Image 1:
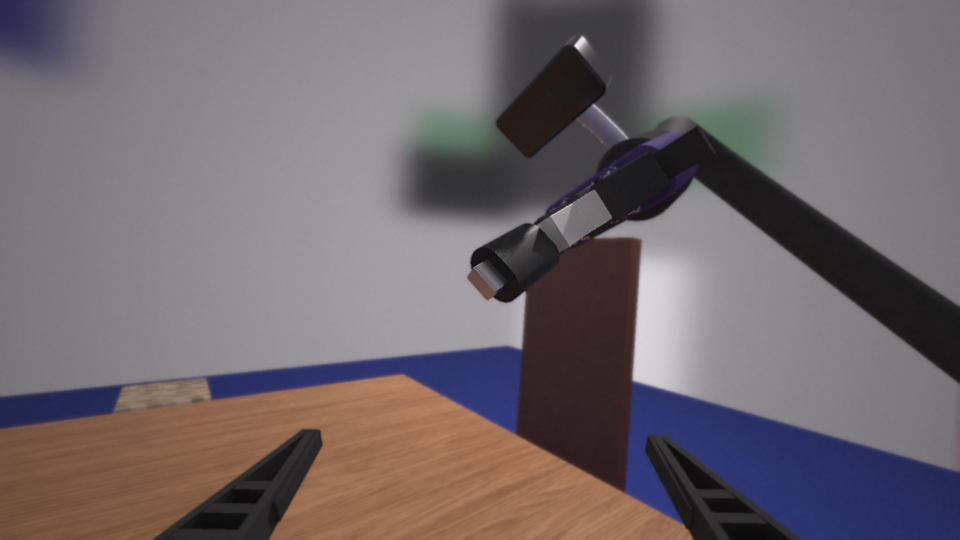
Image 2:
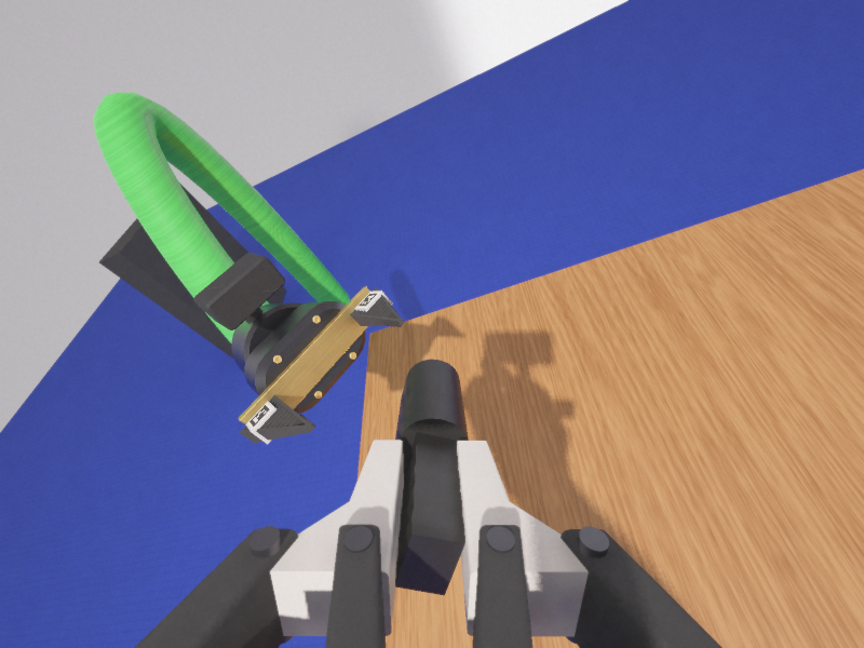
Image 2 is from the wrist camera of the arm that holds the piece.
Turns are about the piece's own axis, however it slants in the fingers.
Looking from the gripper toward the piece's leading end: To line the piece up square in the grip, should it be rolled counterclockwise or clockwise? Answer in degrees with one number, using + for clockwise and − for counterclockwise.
-14
